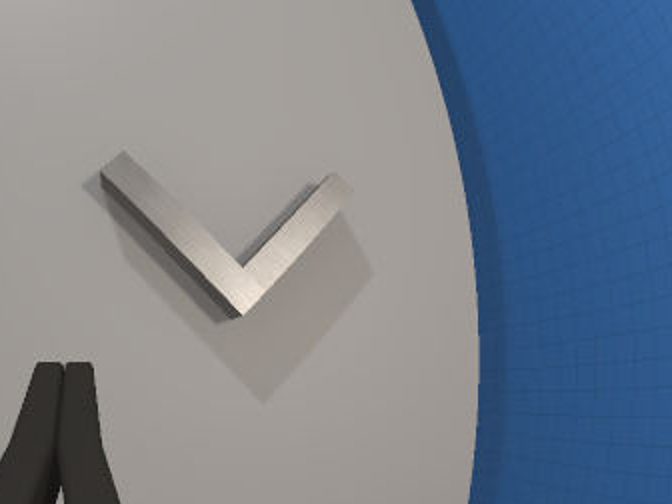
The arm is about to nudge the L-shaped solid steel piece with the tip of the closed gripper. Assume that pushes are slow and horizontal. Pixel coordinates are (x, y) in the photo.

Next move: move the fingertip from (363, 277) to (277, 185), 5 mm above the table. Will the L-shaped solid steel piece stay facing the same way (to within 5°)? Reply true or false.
false
